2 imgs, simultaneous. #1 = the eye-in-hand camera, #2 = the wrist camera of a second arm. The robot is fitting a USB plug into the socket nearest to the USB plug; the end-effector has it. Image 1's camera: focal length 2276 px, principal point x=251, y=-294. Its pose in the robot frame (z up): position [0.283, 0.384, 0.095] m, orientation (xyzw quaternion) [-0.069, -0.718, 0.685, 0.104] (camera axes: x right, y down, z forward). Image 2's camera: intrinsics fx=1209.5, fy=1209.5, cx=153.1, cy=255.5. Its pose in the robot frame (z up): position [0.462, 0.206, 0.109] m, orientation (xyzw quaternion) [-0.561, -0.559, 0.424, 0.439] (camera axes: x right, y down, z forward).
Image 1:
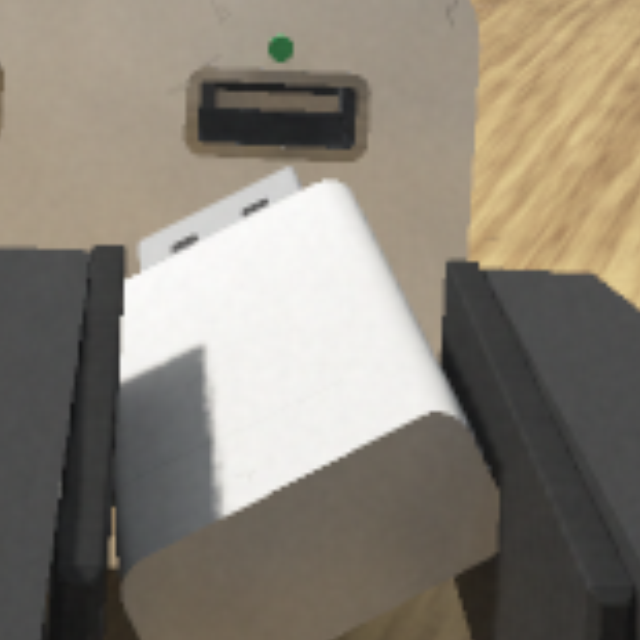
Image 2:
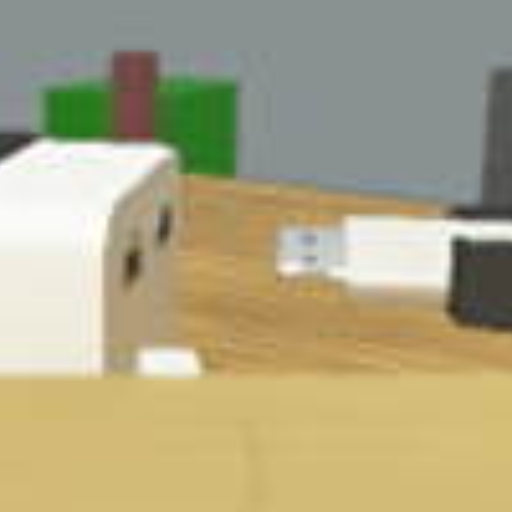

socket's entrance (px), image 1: x=277, y=114
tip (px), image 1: x=227, y=231
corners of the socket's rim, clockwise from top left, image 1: x=200, y=79, x=357, y=87, x=354, y=149, x=197, y=142
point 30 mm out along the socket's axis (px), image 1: x=298, y=216
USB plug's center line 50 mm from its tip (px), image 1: x=307, y=523
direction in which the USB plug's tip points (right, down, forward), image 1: [-0.09, -0.05, 1.00]
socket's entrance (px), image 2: x=164, y=226
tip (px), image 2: x=278, y=256
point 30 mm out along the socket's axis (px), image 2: x=321, y=235
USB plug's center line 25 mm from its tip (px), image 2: x=415, y=263
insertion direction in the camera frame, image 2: [-0.98, -0.06, 0.18]
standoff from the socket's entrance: 23 mm
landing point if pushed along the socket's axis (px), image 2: x=159, y=248
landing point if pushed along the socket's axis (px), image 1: x=220, y=153
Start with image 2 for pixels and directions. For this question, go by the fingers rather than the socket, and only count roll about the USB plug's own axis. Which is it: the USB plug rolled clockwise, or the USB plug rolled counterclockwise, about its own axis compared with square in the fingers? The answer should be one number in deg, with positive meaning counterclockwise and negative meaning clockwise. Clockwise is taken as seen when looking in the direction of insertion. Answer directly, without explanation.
29.0
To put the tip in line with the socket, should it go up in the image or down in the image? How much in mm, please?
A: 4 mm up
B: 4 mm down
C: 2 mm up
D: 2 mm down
A
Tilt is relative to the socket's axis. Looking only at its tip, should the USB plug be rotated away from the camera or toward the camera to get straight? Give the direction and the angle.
Away from the camera, 2.8°
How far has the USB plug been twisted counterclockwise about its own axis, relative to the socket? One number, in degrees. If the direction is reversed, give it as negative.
29.0
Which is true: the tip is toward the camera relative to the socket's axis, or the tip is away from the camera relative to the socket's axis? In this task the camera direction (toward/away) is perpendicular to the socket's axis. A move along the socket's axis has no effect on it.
toward
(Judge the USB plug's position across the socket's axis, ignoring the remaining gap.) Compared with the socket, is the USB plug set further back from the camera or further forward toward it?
Further forward
